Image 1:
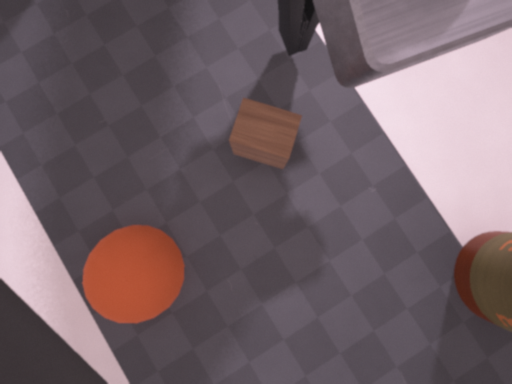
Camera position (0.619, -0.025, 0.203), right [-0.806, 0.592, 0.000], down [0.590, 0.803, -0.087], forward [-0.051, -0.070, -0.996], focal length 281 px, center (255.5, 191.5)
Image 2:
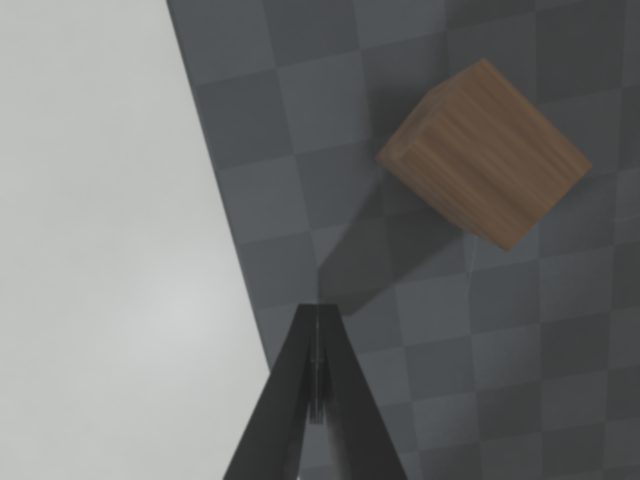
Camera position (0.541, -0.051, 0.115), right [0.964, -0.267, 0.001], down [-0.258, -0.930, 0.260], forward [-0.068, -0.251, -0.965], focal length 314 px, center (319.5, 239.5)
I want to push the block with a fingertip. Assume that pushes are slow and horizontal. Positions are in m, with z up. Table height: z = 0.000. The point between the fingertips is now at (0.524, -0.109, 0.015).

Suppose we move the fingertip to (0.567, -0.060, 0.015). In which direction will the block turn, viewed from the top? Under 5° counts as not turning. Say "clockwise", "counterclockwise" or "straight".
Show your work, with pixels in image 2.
The push goes from (317, 329) to (407, 160).
In image 2, it goes mostly up.
The center of mass is at (463, 161). Projected to the push's height, it's at (457, 160).
The push's line passes left of the center of mass.
Pushing up, left of the center of mass, turns it clockwise.
Answer: clockwise

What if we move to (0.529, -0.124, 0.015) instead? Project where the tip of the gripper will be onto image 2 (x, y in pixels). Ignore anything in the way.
(340, 360)

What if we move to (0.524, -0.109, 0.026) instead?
(317, 347)

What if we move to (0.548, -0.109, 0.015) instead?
(381, 313)
